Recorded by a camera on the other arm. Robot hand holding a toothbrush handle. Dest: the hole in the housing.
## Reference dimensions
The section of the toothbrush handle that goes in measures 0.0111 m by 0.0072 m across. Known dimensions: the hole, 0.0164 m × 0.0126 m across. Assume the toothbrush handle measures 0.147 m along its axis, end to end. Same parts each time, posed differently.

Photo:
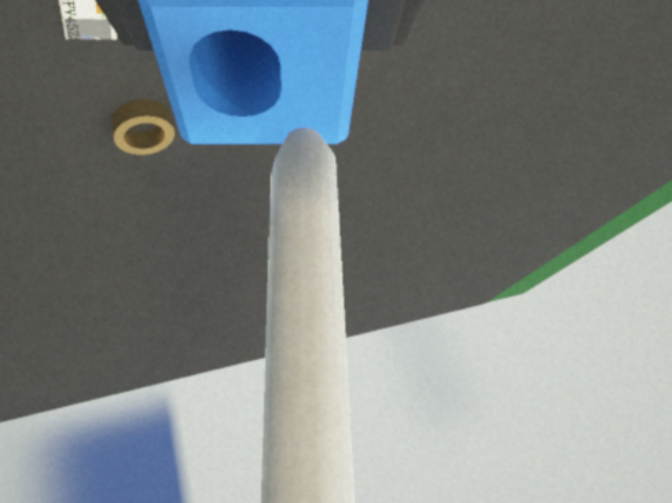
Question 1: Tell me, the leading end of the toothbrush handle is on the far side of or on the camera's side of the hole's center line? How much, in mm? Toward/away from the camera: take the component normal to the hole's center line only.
Camera's side, 0.8 mm
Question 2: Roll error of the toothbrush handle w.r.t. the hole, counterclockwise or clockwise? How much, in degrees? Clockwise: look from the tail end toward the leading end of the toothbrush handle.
Clockwise, 10°
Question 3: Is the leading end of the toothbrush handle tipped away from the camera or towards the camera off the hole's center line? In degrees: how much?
0°

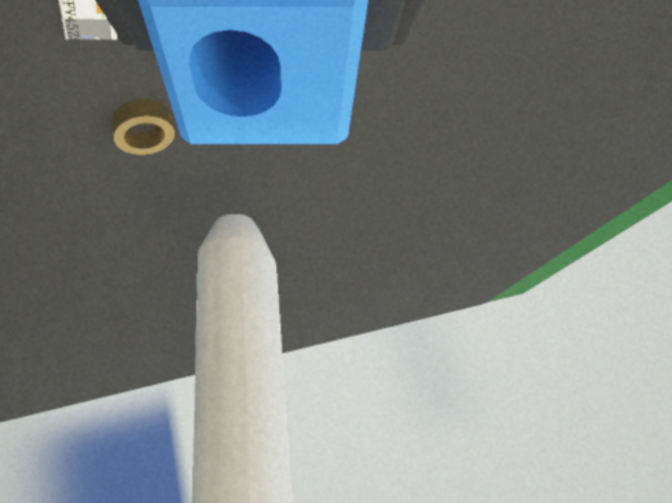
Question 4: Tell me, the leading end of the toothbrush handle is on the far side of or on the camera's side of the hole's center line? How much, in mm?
Far side, 0.1 mm
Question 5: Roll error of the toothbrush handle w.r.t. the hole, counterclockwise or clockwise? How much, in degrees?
Counterclockwise, 14°

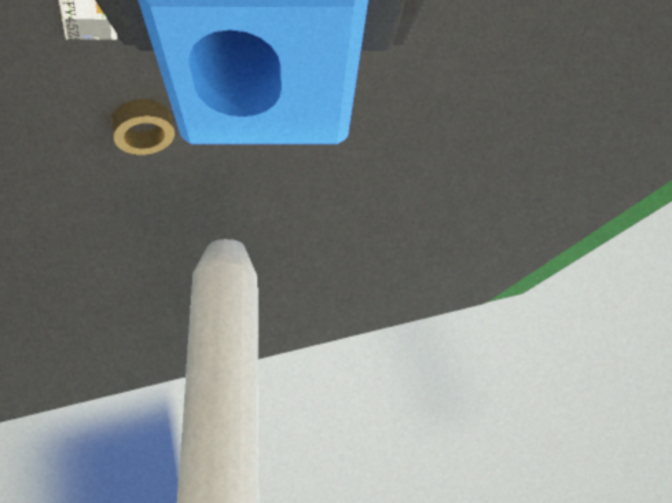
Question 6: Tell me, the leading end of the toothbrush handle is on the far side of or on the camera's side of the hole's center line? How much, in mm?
Far side, 4.6 mm
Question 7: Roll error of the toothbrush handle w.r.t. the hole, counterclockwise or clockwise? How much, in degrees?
Clockwise, 2°
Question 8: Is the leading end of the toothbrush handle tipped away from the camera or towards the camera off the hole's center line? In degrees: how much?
Away, 1°

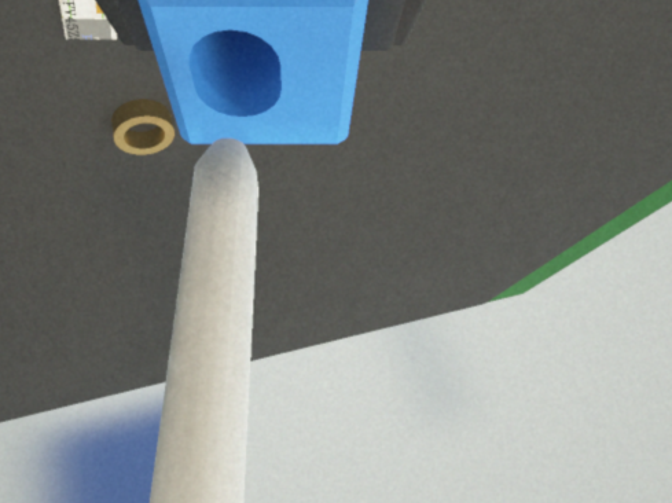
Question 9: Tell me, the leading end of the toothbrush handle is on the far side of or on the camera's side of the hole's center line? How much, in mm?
0.0 mm
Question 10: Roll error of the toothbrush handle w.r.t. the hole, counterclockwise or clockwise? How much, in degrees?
0°
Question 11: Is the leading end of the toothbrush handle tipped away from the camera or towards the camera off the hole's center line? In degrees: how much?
0°

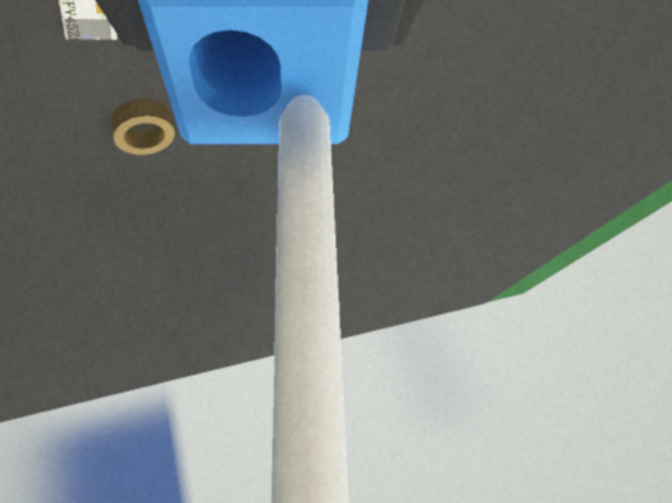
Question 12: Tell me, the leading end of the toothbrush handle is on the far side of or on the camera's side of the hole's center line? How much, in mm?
Far side, 6.0 mm
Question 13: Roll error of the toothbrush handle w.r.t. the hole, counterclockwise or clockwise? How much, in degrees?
Counterclockwise, 1°
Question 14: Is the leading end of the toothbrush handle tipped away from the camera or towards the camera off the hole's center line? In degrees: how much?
0°

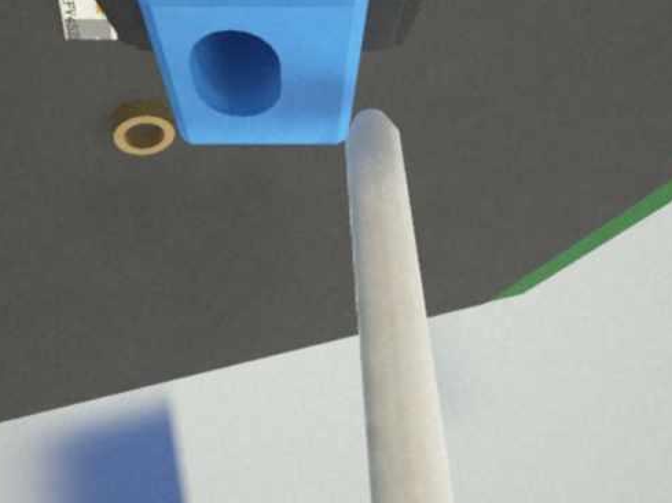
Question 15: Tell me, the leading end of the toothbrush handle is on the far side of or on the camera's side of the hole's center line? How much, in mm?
Far side, 5.1 mm
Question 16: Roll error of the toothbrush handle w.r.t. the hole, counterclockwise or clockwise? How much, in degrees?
Counterclockwise, 6°
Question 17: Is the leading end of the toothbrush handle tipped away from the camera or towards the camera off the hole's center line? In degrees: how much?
0°

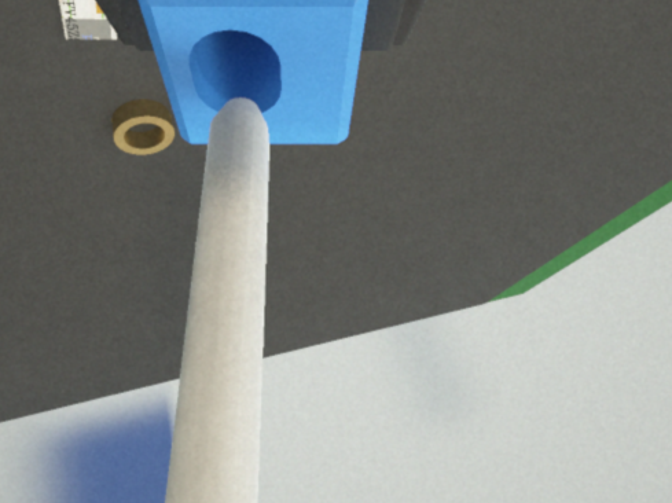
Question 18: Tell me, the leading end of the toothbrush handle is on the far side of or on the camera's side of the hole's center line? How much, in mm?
Camera's side, 0.2 mm
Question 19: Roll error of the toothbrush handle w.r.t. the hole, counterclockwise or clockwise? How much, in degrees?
0°
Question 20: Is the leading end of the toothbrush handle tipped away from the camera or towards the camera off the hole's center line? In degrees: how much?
0°

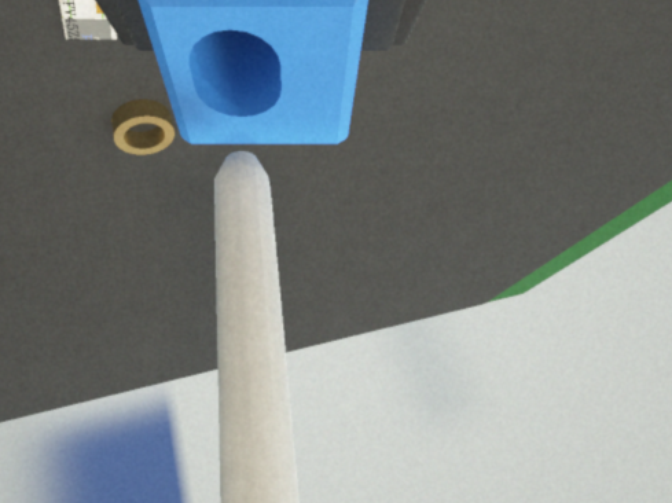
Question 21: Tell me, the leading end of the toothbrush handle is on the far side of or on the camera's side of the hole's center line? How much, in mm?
Far side, 6.3 mm
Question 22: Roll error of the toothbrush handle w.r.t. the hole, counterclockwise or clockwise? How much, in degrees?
Counterclockwise, 2°
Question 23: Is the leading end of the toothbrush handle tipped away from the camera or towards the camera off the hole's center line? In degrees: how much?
Away, 1°
